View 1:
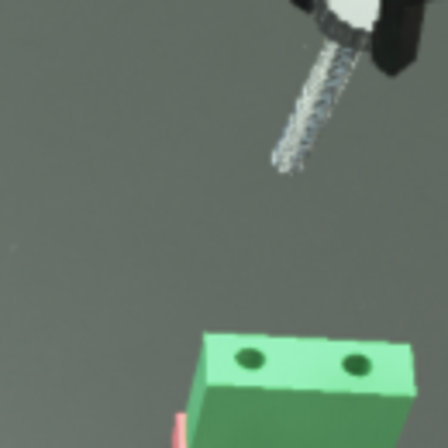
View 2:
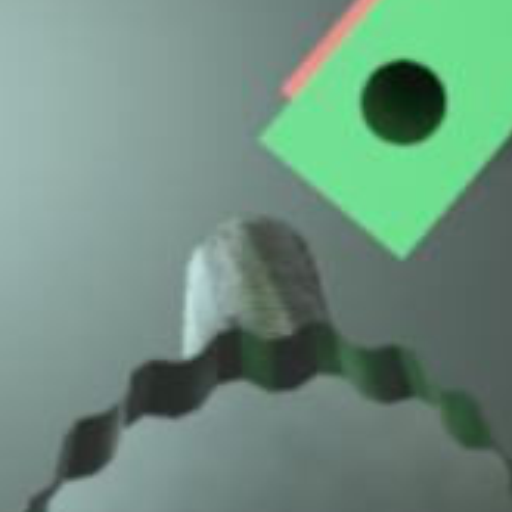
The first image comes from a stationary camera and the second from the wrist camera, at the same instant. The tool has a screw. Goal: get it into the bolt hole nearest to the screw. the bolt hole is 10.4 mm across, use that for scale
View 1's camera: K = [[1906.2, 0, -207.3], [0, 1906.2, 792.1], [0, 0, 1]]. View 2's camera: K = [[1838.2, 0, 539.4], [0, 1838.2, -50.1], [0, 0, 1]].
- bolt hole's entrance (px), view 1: [250, 358]
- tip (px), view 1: [287, 161]
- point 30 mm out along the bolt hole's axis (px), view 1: [269, 292]
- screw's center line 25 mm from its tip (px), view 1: [316, 101]
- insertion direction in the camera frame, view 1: [0.01, 0.51, 0.86]
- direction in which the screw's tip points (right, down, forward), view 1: [-0.09, 0.38, 0.92]
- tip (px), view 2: [253, 277]
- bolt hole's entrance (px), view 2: [403, 102]
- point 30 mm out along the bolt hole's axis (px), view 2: [381, 148]
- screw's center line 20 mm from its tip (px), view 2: [260, 353]
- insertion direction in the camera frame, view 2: [0.00, -0.07, 1.00]
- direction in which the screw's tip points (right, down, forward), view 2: [-0.18, -0.07, 0.98]
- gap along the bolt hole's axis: 79 mm
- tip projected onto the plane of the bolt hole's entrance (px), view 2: [356, 112]
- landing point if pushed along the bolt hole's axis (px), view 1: [236, 350]

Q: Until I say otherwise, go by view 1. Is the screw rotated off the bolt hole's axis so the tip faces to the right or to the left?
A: left

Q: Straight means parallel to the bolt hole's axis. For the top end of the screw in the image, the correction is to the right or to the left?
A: left

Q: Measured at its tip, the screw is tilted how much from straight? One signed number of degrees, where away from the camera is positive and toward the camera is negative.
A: +6°

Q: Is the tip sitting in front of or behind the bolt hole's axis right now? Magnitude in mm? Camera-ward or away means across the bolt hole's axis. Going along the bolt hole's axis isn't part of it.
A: behind, 2 mm

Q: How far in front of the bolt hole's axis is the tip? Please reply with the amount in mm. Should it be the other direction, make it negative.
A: -2

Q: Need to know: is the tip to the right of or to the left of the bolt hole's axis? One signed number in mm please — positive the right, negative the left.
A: -5

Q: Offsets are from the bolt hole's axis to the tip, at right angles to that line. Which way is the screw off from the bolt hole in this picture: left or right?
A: left
